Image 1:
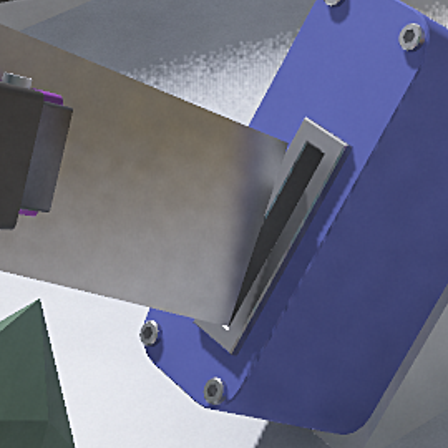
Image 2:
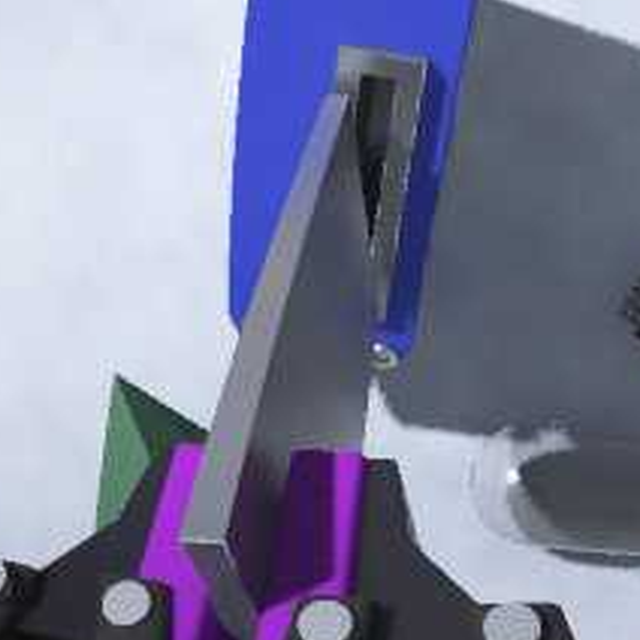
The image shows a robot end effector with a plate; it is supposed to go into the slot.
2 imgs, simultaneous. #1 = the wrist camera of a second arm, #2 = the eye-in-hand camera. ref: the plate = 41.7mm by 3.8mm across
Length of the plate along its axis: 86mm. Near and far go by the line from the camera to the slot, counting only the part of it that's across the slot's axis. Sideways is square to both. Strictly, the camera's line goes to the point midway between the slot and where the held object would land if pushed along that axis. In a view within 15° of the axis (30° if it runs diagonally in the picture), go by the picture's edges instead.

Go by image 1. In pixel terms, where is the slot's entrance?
(266, 235)

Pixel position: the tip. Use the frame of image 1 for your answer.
(252, 233)

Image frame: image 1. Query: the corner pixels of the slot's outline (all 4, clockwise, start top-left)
(306, 141), (323, 153), (227, 328), (211, 314)

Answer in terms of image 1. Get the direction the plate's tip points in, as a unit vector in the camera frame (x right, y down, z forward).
[0.57, 0.15, 0.81]

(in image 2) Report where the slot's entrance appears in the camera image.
(361, 195)

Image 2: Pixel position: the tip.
(353, 208)

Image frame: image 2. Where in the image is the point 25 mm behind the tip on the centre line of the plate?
(334, 297)

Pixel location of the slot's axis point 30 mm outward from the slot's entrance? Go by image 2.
(334, 298)

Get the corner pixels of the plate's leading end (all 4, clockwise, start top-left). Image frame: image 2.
(326, 95), (350, 93), (380, 308), (359, 308)

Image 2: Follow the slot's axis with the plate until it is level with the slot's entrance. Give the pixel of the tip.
(356, 198)

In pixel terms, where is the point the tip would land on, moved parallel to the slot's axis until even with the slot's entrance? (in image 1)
(263, 236)

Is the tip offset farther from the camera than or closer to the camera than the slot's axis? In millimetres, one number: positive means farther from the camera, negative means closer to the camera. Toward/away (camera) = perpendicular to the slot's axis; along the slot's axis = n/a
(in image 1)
0.9

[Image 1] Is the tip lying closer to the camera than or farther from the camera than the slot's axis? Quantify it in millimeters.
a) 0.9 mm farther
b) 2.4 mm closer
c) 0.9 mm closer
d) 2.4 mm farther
a

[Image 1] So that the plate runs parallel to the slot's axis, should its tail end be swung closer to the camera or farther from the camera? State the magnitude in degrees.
1° farther

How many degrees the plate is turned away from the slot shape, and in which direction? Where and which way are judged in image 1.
14° counterclockwise

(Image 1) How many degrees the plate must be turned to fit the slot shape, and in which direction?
14° clockwise

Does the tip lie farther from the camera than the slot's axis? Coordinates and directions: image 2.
Yes
